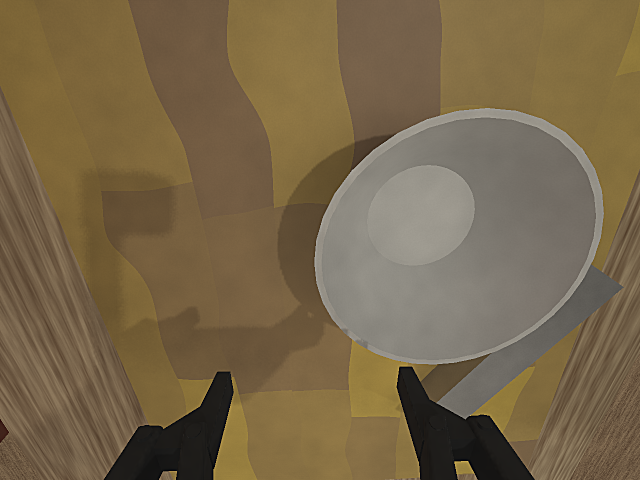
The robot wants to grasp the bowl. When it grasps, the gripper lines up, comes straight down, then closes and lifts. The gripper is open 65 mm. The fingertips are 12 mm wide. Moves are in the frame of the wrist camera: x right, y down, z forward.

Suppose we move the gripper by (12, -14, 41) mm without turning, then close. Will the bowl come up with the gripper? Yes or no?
No
